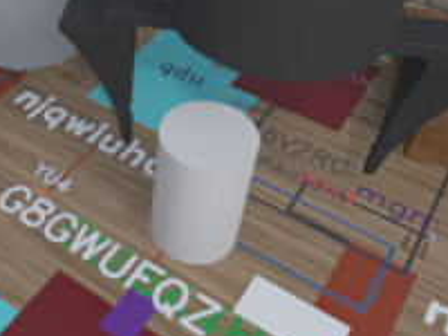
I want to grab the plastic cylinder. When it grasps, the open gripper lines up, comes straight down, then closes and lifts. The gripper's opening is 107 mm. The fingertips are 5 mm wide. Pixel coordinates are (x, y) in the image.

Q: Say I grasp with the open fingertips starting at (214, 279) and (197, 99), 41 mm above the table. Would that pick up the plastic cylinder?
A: Yes
